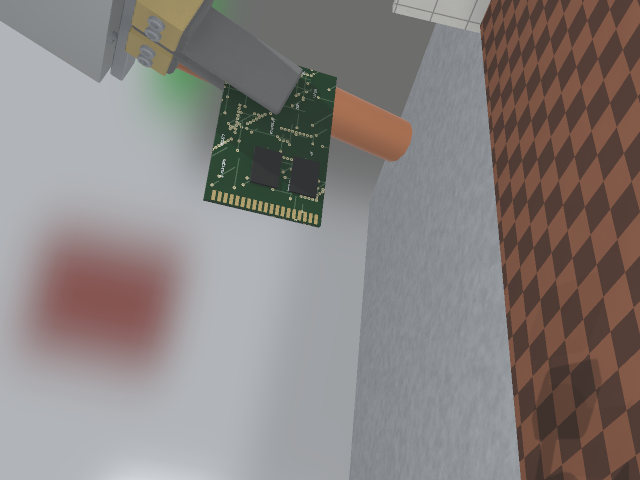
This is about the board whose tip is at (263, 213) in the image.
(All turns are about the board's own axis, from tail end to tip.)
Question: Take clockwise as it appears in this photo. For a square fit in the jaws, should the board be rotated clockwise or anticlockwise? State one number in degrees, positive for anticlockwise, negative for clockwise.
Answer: -2.6
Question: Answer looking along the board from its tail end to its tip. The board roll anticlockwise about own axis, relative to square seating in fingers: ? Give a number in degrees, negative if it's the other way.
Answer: -2.6
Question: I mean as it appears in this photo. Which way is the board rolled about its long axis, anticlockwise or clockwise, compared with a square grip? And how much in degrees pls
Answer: 2.6 degrees anticlockwise
